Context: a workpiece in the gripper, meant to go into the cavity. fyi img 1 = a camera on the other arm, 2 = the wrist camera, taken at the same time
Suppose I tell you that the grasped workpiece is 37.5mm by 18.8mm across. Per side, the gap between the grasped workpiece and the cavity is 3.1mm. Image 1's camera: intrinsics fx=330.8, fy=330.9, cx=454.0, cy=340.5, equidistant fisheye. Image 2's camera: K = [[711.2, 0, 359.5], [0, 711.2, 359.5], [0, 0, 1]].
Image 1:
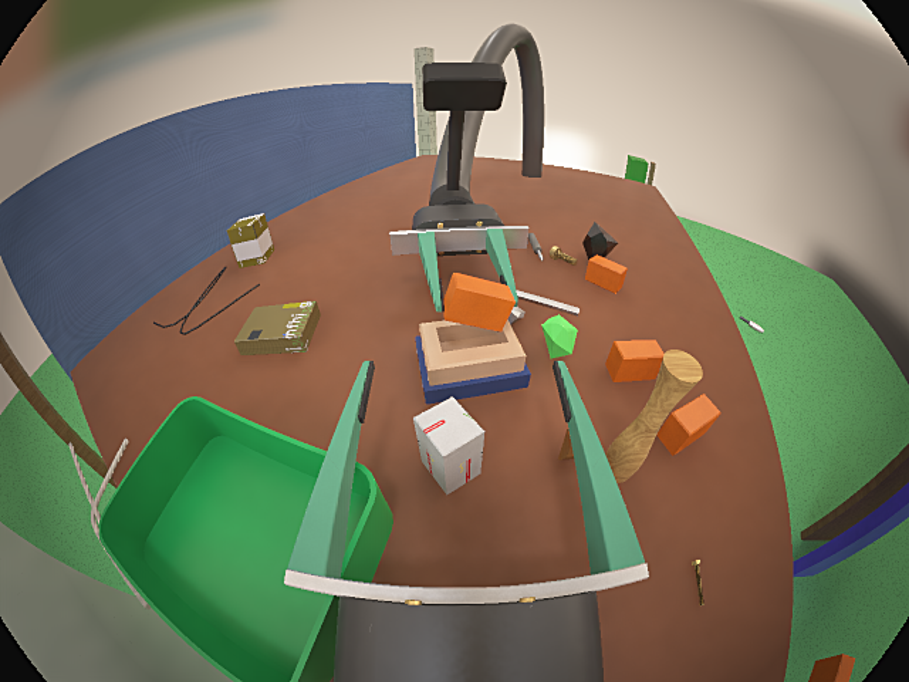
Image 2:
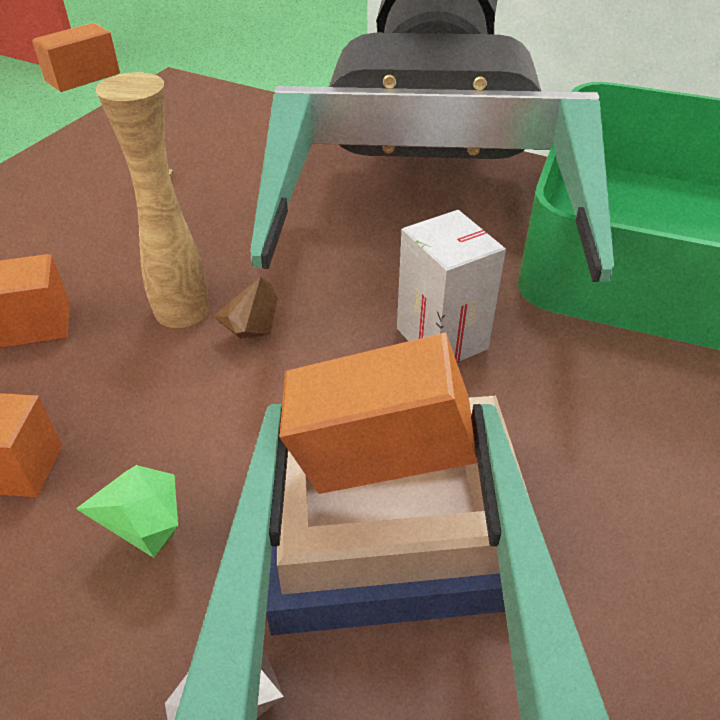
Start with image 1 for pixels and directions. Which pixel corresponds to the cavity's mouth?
x=471, y=334
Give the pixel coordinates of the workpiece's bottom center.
x=471, y=318
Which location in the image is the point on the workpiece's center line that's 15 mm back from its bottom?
x=479, y=299
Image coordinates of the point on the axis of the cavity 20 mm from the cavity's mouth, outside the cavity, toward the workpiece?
x=472, y=309
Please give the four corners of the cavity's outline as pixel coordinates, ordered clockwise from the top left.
x=435, y=327, x=497, y=319, x=508, y=342, x=441, y=352
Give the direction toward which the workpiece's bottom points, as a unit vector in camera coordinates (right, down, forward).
[-0.30, 0.76, 0.58]
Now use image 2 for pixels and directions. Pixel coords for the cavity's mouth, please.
x=393, y=475
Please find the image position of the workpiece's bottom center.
x=395, y=447
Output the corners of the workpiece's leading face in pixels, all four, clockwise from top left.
x=326, y=434, x=466, y=403, x=474, y=462, x=324, y=492
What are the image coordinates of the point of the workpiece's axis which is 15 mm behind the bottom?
x=376, y=408
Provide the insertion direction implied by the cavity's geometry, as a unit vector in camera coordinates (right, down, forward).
[0.00, 0.71, 0.70]
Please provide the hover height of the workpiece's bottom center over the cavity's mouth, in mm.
13
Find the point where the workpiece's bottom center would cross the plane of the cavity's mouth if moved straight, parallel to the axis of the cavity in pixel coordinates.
x=394, y=479
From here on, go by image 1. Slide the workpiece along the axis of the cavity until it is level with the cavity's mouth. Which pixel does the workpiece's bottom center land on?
x=471, y=333
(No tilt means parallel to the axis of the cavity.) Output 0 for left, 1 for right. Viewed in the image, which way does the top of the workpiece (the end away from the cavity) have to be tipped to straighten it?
0
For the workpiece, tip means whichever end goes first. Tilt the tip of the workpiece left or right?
Right
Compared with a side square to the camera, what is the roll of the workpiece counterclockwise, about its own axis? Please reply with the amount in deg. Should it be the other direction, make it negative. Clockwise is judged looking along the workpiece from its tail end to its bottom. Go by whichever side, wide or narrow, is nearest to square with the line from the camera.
20
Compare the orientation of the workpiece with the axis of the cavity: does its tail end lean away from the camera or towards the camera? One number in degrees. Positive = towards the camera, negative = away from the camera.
-4
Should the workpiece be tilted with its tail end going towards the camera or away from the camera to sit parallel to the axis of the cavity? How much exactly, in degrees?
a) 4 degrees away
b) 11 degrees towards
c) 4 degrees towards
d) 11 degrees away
c
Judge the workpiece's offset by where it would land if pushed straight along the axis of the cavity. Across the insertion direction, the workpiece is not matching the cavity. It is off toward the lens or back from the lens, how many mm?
Back from the lens, 1 mm.
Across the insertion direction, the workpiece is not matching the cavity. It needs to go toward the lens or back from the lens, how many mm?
Toward the lens, 1 mm.
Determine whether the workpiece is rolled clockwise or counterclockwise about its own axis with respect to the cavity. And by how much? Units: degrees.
6 degrees clockwise
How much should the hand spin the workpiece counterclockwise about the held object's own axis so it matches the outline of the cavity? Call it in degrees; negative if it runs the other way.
6
